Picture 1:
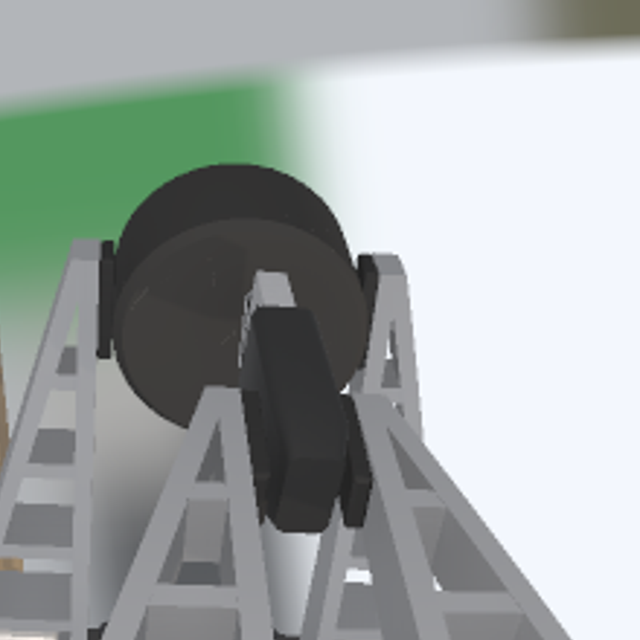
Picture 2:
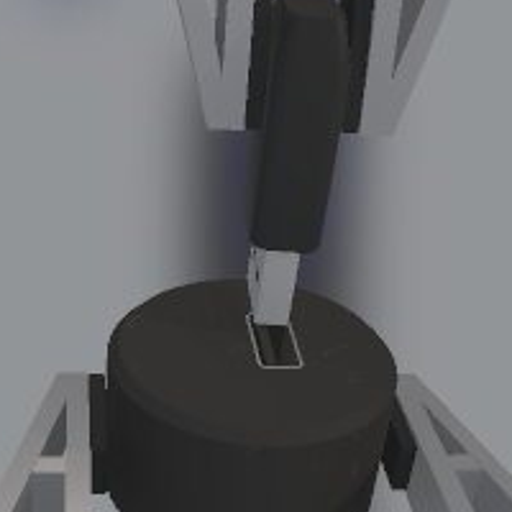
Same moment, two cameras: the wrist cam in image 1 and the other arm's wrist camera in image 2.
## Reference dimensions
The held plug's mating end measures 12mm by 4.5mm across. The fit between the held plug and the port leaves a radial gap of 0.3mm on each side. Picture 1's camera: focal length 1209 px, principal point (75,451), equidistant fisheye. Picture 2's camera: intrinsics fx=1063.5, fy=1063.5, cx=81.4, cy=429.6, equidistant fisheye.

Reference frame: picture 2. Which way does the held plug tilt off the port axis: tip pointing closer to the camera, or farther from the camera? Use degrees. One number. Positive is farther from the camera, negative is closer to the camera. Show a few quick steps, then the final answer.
If it were straight, the held plug would be seen about 60° from end-on
It's seen about 59° from end-on
Its rear end leans 60 - 59 = 1° closer to the camera, so its tip points farther from the camera
Answer: +1

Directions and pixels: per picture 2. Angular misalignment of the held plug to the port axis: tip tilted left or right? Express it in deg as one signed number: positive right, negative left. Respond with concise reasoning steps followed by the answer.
Tip at (266,301)
30 mm back along its center line: (298,96)
If it were straight, that would be at (287,93)
The difference has a component of 11.2 px right
At about 8.15 px/mm, that's 11.2 / 8.15 = 1.4 mm
Its rear end leans asin(1.4 / 30) = 3° that way, so its tip points left
Answer: -3

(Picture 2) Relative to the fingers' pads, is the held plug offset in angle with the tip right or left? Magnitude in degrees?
2° left

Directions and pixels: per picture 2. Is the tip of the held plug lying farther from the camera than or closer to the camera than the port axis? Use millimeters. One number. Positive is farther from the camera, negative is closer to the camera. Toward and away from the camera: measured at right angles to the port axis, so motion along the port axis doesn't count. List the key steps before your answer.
Picture 2: tip at (266,301), port at (273,339)
Picture 1: tip at (264,306), port at (261,331)
Let g be the gap along the axis, d the offset away from picture 2's camera, and s the offset to the right in picture 2
s ≈ -1.6 mm
In picture 2 it looks 5.1 mm out along the axis: 0.85 g + 0.53 d = 5.1
In picture 1 it looks -3.4 mm out along the axis: 0.52 g - 0.76 d + 0.38 s = -3.4
Solving: g = 2.6 mm, d = 5.5 mm
Answer: +5.5

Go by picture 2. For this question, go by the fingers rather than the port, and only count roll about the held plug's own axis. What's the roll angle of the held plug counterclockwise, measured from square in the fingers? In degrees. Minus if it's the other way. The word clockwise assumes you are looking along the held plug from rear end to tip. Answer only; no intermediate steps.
-3
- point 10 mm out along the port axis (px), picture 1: (267,367)
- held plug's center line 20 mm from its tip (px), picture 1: (283,386)
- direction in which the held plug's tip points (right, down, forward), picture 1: [0.00, -0.62, 0.78]
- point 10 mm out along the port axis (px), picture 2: (281,274)
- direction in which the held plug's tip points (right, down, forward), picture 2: [-0.04, 0.77, 0.63]
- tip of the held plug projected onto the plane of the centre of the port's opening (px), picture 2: (264,317)
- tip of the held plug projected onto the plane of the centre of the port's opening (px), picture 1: (263,298)
